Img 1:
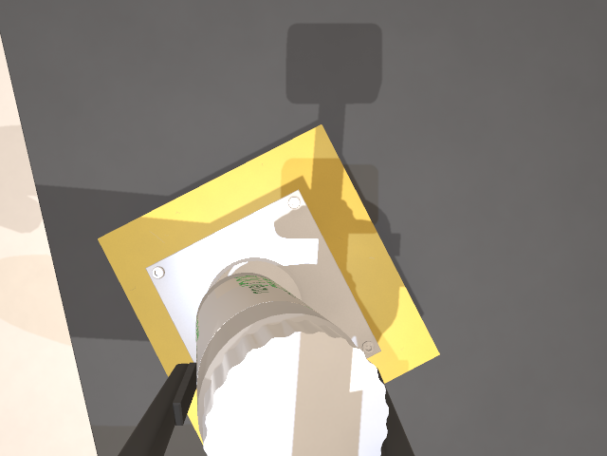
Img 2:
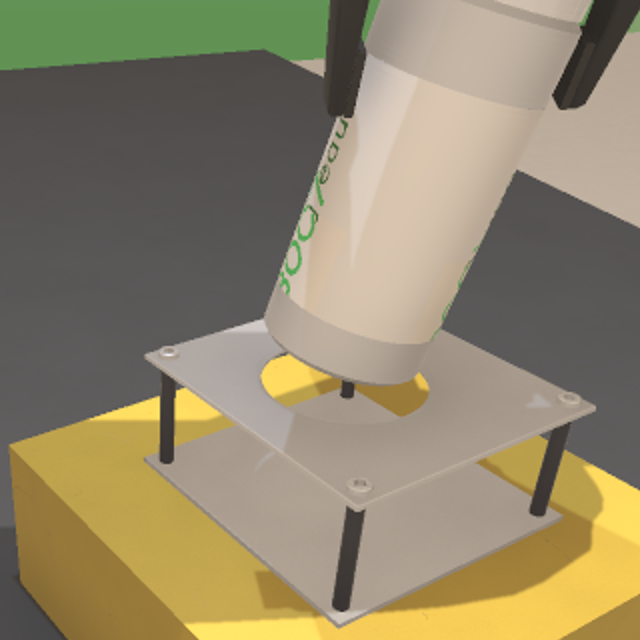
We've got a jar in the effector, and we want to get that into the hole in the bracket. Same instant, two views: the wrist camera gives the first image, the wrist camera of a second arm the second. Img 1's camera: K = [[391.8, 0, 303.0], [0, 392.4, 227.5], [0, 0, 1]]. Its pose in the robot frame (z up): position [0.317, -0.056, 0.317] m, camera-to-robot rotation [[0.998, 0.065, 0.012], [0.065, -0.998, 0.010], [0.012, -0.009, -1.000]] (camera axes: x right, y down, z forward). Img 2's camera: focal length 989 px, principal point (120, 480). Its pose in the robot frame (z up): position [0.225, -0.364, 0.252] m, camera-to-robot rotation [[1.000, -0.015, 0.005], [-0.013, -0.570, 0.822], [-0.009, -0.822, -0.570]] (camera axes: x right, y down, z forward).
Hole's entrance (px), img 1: (255, 308)
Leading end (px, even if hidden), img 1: (244, 319)
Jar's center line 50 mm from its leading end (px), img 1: (260, 349)
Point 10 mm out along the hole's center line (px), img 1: (253, 311)
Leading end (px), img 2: (338, 347)
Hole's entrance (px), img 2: (344, 377)
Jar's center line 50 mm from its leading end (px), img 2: (407, 184)
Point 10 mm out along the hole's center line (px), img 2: (348, 348)
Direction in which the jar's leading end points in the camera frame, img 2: [-0.25, 0.80, 0.55]
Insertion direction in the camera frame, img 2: [0.01, 0.82, 0.57]
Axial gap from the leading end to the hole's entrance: 12.2 mm
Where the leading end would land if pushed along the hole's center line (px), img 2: (334, 383)
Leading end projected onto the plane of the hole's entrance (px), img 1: (247, 313)

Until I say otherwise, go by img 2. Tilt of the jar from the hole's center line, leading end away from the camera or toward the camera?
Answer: Toward

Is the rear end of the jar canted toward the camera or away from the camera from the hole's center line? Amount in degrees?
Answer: Away, 4°

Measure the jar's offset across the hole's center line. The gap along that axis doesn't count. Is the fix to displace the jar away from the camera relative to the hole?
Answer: Yes

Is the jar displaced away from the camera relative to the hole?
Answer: No

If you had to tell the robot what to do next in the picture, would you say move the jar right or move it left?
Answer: I'd say move it right.
